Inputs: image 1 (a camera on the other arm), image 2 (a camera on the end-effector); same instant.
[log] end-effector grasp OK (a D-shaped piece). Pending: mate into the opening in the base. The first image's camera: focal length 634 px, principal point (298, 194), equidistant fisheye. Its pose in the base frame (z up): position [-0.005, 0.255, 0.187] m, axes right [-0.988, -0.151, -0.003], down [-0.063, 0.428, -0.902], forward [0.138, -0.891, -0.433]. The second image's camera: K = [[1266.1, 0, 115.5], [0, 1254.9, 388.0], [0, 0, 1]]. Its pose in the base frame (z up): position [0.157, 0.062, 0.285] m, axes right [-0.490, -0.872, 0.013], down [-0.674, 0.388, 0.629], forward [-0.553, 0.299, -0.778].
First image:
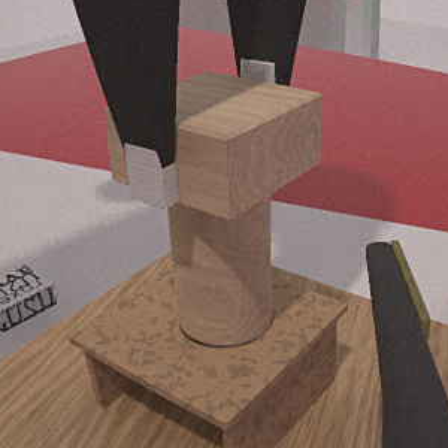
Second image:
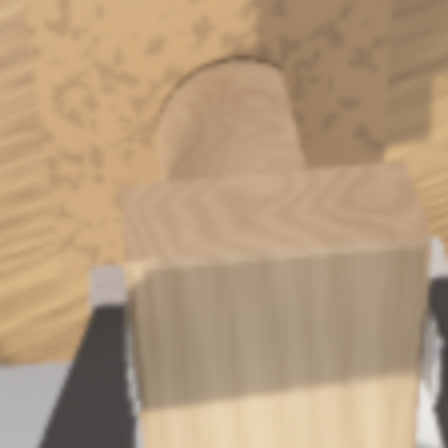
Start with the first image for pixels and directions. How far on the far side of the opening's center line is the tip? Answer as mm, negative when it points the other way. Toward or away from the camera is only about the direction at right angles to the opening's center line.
-0.1
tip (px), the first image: (225, 315)
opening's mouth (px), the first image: (225, 318)
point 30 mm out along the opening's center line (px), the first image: (219, 239)
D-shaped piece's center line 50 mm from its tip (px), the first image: (217, 174)
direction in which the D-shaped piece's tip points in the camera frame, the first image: [-0.01, 0.90, 0.44]
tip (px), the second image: (236, 134)
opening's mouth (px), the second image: (236, 130)
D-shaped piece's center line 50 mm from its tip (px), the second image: (263, 282)
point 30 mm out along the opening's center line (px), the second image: (251, 209)
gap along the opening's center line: 1.5 mm
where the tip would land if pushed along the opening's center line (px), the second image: (235, 130)
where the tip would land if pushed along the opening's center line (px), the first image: (225, 318)
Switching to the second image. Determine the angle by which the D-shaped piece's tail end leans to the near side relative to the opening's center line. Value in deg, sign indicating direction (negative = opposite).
-1
